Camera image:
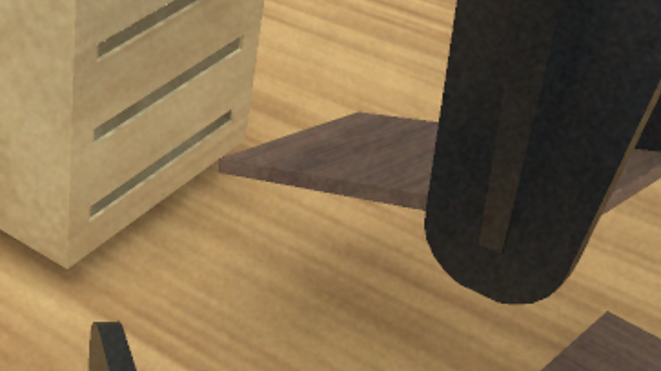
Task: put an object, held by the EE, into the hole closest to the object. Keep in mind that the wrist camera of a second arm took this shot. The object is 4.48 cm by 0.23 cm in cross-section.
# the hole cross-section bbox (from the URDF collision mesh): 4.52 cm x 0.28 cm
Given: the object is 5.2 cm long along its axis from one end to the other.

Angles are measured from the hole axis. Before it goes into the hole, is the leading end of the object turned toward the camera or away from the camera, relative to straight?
away
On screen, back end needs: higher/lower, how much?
Lower, 13.6°
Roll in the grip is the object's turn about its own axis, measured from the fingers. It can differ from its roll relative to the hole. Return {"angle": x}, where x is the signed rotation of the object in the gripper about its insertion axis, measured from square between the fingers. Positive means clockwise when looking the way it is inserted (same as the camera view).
{"angle": 14.6}
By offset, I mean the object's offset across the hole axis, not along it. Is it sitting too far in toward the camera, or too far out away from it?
Too far in toward the camera
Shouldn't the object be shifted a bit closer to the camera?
No
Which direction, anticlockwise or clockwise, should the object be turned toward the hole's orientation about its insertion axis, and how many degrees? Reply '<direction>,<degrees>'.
anticlockwise,14.8
